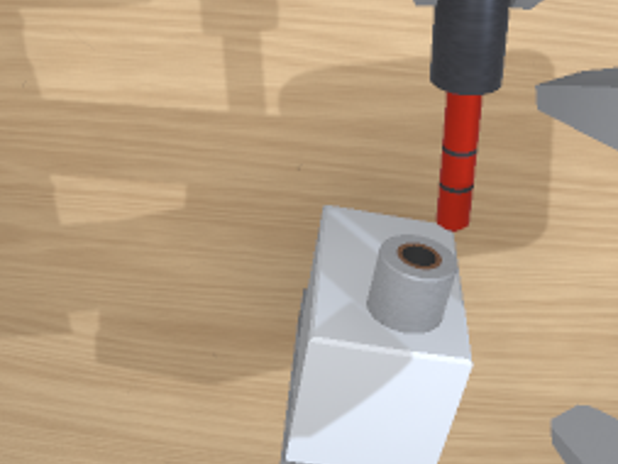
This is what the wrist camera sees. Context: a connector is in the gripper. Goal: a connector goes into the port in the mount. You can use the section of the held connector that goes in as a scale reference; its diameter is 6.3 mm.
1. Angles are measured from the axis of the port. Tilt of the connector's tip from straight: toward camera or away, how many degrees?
Away, 5°

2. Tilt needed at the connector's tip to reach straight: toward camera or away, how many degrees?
Toward, 5°

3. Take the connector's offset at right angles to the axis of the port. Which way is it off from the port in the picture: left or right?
Right

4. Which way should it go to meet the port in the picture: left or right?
Left

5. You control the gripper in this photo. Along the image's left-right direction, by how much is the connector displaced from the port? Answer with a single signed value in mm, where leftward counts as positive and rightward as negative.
-4.5 mm

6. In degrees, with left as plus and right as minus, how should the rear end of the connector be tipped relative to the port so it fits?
-8°
